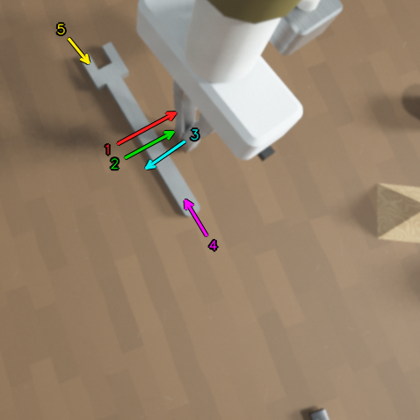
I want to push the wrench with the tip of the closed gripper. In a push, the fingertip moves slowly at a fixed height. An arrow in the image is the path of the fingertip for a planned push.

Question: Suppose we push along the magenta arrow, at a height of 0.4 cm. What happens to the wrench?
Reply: It slides along with almost no turn.
